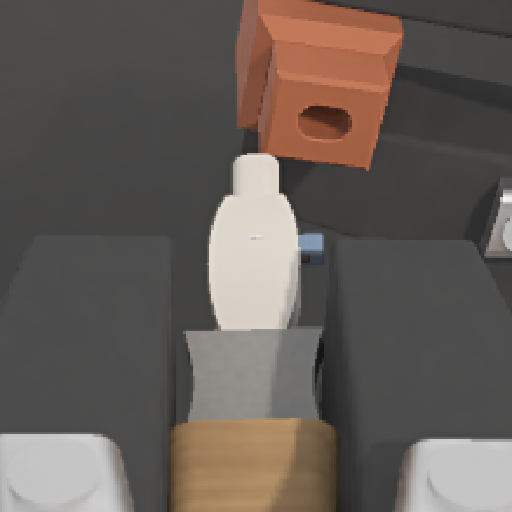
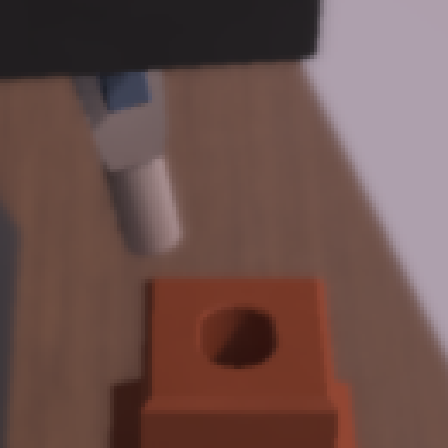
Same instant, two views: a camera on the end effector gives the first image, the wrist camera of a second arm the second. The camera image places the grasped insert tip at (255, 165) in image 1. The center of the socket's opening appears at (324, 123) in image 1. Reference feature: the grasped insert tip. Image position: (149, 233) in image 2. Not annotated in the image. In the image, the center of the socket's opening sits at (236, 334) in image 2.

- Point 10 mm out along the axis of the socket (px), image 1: (333, 192)
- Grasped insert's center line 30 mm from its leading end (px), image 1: (253, 496)
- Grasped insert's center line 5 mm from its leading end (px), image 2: (124, 129)
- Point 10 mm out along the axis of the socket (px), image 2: (242, 113)
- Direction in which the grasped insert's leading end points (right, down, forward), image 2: [0.19, 0.77, 0.61]
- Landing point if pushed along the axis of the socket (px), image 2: (149, 266)
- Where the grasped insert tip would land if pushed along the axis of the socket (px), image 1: (255, 154)
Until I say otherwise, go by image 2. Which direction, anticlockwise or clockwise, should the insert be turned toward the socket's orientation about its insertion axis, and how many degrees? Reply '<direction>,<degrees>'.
clockwise,13
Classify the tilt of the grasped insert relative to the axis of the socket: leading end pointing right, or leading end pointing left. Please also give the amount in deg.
Right, 11°
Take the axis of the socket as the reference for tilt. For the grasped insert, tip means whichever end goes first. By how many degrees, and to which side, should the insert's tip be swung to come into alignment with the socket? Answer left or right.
11 degrees, left
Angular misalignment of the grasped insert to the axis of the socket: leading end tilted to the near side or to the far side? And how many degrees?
Far side, 1°
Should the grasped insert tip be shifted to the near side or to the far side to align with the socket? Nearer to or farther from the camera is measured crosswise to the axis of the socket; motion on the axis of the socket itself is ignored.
Near side
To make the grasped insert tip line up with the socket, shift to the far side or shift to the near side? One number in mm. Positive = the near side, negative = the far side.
4.7
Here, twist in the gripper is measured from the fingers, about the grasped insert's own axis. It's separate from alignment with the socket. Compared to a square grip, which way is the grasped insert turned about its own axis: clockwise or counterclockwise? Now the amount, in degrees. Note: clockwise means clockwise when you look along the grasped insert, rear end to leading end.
Counterclockwise, 5°
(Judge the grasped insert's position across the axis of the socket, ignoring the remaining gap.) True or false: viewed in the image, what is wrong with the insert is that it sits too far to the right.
False
